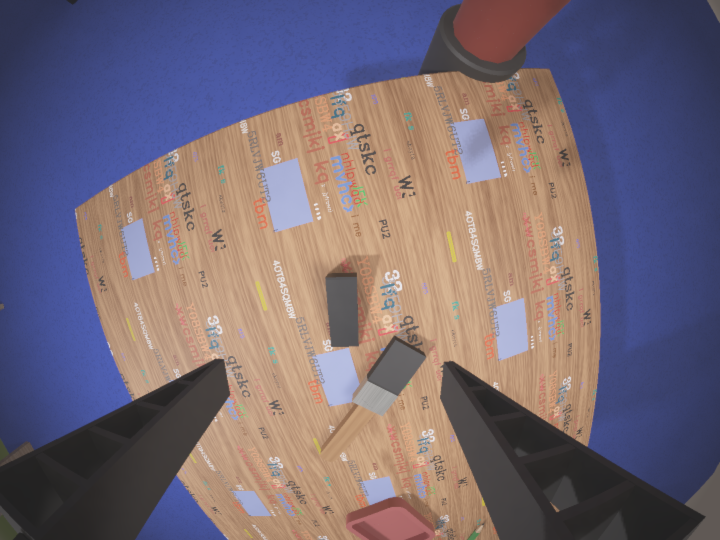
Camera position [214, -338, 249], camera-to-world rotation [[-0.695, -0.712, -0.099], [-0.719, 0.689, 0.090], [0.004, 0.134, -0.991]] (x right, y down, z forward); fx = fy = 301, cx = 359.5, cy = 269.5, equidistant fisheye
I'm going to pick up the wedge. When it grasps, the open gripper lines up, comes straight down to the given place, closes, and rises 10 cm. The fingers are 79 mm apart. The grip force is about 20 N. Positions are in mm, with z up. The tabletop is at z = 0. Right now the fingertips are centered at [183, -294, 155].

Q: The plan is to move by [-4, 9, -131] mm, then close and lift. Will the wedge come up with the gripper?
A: No.

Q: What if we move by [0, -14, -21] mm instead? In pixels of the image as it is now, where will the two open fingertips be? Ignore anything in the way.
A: [265, 336] and [453, 335]

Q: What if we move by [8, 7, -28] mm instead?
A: [228, 346] and [401, 349]
